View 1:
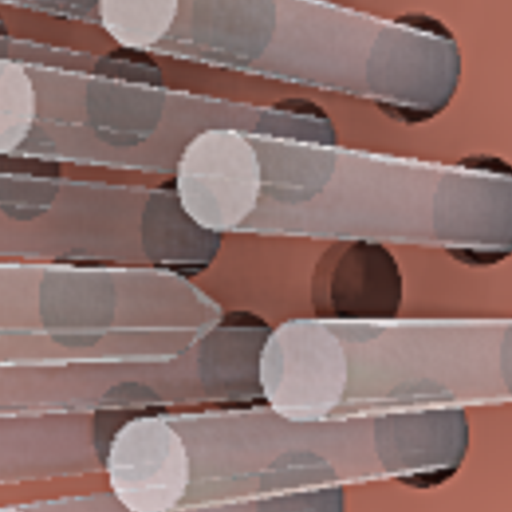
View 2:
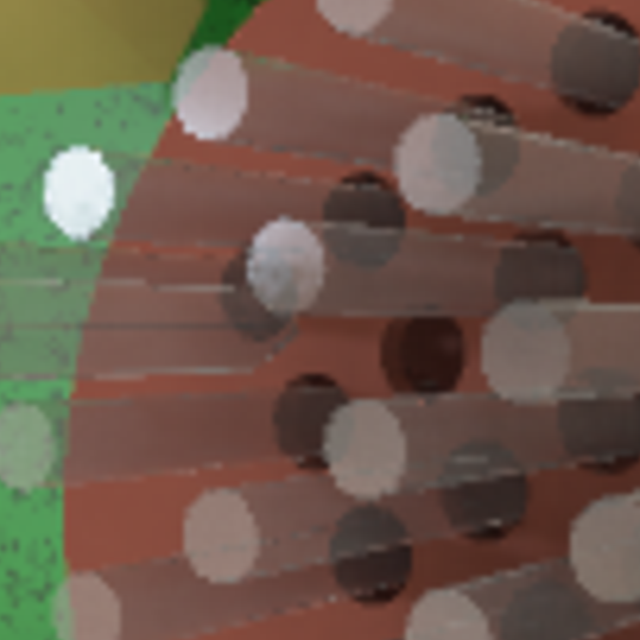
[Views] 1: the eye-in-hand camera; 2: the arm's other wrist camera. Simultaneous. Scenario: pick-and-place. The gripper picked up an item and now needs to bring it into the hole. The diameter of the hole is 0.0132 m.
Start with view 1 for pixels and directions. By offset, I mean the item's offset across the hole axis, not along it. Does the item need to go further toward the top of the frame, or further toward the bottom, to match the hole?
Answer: Further toward the top
